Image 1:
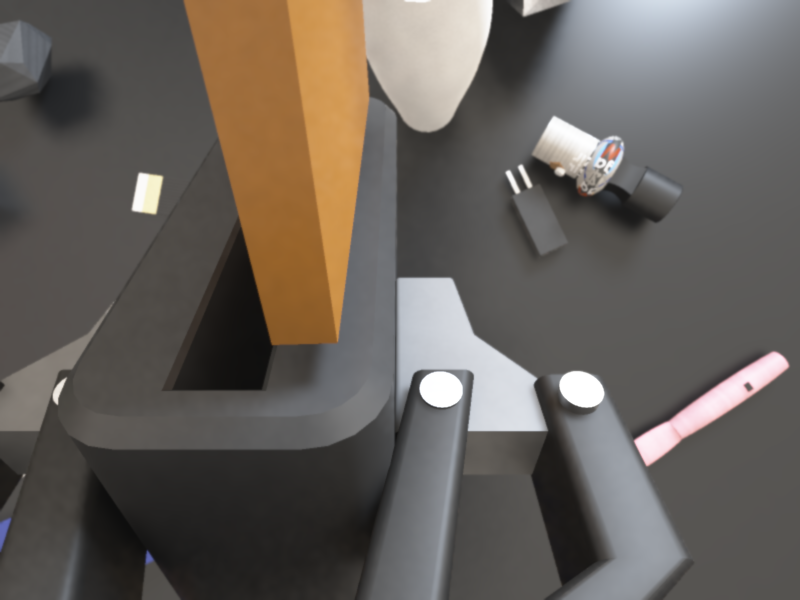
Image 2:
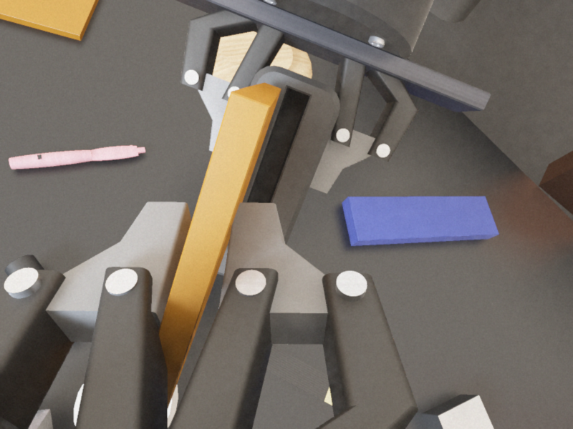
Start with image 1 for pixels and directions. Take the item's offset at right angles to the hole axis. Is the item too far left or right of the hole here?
right
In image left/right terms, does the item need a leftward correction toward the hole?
Yes
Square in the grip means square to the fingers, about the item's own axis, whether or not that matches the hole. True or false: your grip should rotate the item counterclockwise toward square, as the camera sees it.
True
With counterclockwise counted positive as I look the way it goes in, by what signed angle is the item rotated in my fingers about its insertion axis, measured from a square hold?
-19.8°
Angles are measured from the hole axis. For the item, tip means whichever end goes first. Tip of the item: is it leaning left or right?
Right.
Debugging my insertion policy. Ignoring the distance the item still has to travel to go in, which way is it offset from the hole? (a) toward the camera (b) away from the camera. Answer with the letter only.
a
